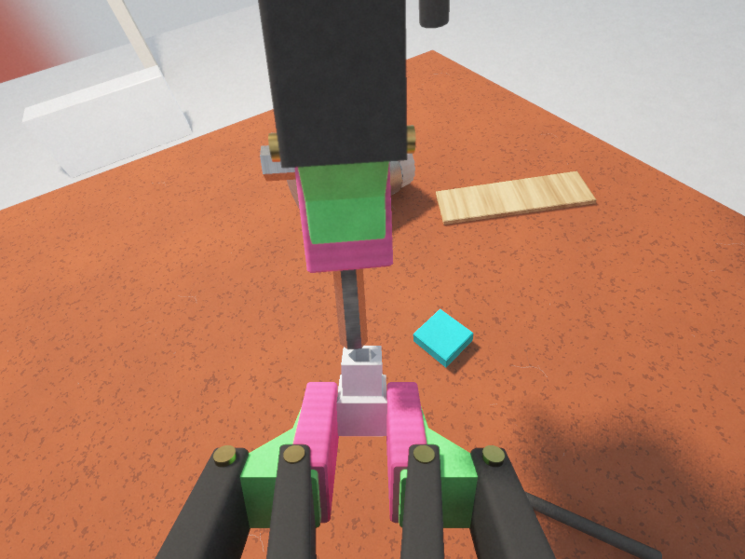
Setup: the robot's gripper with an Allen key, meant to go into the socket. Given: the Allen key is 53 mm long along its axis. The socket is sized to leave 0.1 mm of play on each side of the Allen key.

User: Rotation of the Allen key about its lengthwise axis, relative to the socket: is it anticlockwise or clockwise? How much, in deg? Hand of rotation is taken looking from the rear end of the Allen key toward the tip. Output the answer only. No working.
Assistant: 6° anticlockwise
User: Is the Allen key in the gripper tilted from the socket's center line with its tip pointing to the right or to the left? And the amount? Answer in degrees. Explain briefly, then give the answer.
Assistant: Tip at x=354, y=344
10 mm back along its center line: x=351, y=311
If it were straight, that would be at x=353, y=311
The difference has a component of 2.0 px to the left
At about 3.77 px/mm, that's 2.0 / 3.77 = 0.5 mm
Its rear end leans asin(0.5 / 10) = 3° that way, so its tip points to the right
Final answer: 3° right
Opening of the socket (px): x=362, y=354
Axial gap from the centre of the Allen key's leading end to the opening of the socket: 3.7 mm
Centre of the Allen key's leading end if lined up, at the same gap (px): x=362, y=343
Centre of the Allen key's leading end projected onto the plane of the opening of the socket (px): x=354, y=355
